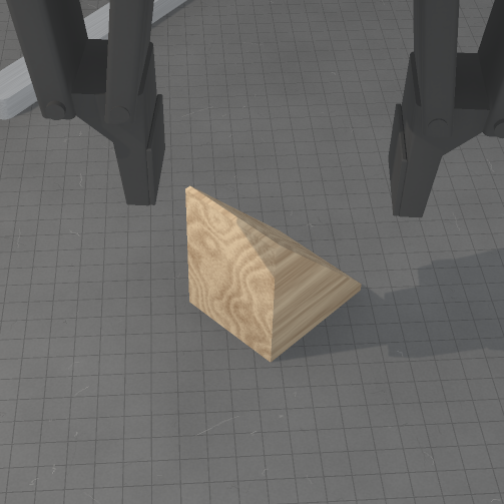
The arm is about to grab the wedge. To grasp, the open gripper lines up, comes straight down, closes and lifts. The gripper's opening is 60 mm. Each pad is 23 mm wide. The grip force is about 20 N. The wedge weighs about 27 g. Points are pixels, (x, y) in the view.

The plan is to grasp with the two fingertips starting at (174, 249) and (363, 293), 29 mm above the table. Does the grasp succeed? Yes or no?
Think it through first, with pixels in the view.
Way in: clear.
The fingers overlap it by 20 mm from their tips.
Width at the pads: 42 mm
Once gripped, the pads press on it about 10° from head-on.
Weight: about 27 g
Center of mass: (263, 269), 12 mm horizontally from the middle of where it's gripped
The pads can hold that.
Answer: Yes
